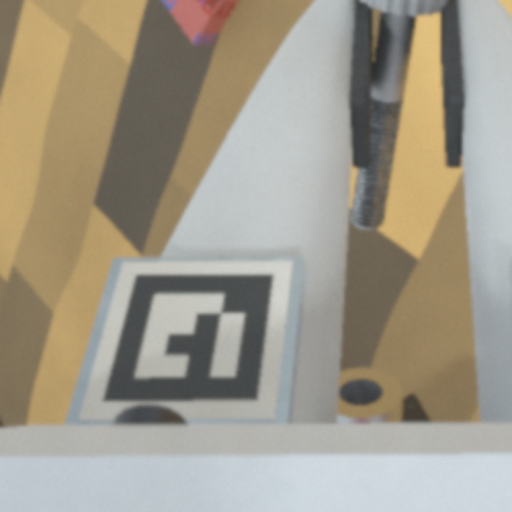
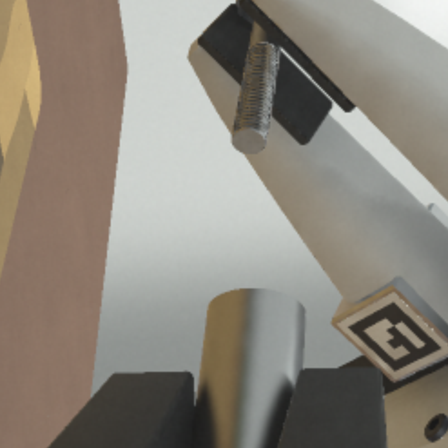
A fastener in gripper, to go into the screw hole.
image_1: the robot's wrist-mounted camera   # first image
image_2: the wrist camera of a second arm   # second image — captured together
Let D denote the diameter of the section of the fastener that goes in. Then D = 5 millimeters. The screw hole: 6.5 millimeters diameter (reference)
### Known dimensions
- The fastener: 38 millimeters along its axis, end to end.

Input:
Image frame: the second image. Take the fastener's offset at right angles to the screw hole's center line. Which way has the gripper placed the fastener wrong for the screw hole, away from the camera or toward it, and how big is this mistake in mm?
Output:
Toward the camera, 1 mm.
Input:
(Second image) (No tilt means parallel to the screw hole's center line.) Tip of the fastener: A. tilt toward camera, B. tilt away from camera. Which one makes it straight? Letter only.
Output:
B
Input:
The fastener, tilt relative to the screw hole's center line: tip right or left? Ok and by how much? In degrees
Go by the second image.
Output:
Left, 2°
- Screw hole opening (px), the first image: (360, 391)
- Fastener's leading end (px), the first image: (366, 220)
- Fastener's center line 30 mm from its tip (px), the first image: (396, 27)
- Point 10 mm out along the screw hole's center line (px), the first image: (360, 330)
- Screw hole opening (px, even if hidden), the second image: (257, 312)
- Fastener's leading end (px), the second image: (248, 142)
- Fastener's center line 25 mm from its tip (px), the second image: (266, 36)
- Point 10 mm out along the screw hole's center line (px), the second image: (263, 243)
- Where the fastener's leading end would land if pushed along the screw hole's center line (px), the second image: (230, 306)
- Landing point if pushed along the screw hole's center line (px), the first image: (367, 378)
